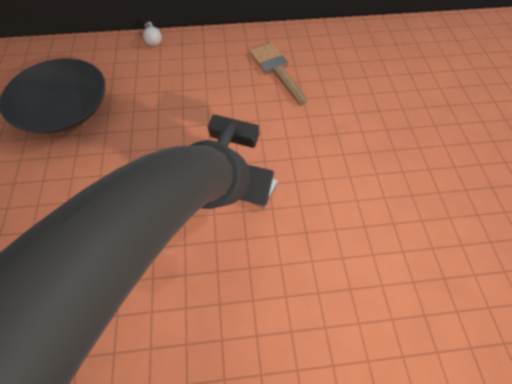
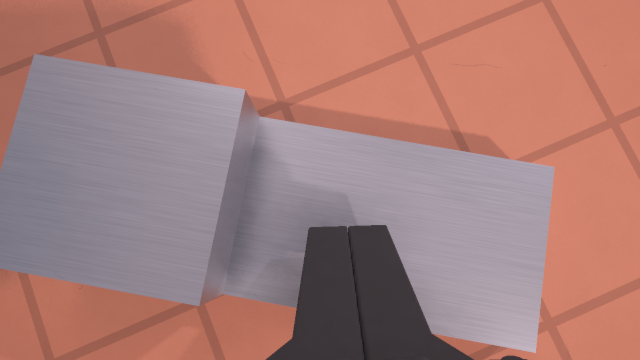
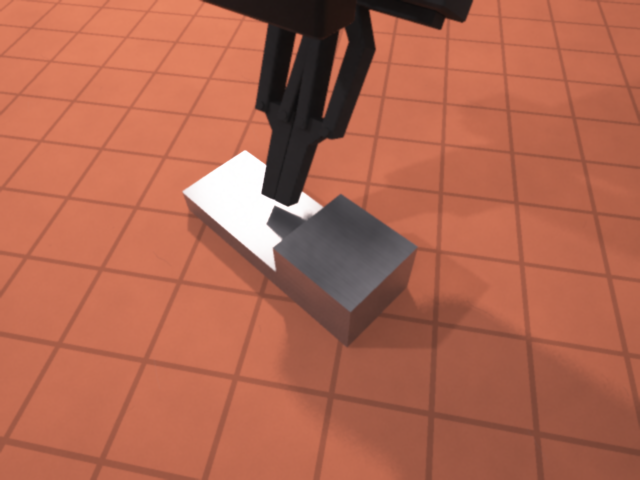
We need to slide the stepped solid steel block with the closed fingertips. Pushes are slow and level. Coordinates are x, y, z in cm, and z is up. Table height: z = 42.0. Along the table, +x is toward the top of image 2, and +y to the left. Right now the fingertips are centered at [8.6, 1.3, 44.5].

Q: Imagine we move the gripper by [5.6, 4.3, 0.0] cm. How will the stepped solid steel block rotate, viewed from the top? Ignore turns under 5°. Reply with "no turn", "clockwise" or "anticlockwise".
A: anticlockwise
